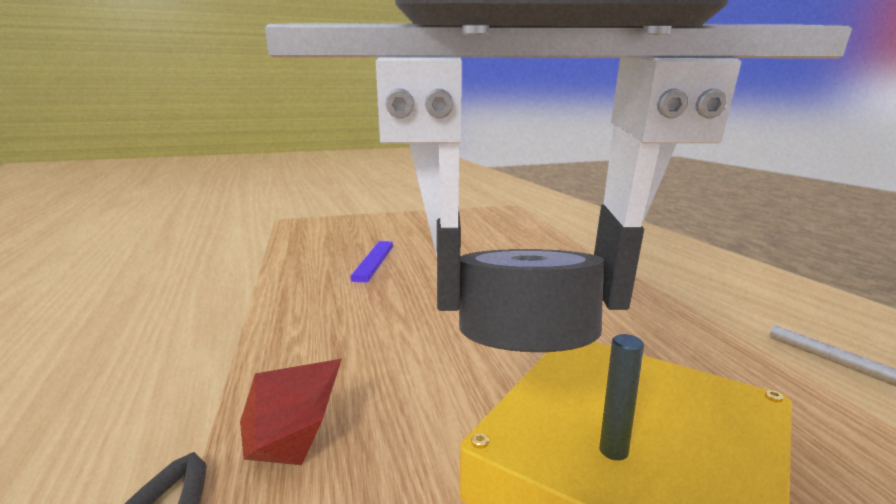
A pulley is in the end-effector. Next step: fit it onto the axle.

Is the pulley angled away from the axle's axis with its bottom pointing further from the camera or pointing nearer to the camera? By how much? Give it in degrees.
10° nearer
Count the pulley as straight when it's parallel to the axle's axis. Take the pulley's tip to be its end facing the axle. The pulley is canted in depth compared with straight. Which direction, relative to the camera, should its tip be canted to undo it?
Away from the camera
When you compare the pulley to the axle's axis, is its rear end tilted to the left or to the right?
Left
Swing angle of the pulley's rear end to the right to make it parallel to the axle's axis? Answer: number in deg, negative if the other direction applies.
4
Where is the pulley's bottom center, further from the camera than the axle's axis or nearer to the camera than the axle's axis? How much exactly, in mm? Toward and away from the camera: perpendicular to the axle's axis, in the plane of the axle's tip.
8.8 mm nearer
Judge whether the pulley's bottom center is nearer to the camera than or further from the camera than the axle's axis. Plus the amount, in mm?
8.8 mm nearer
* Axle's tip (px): (628, 340)
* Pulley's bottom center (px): (528, 330)
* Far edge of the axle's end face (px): (627, 334)
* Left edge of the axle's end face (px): (614, 338)
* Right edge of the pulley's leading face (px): (601, 335)
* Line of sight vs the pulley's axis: 73°
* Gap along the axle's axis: 3.6 mm
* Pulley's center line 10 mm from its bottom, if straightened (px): (530, 296)
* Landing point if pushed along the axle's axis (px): (528, 341)
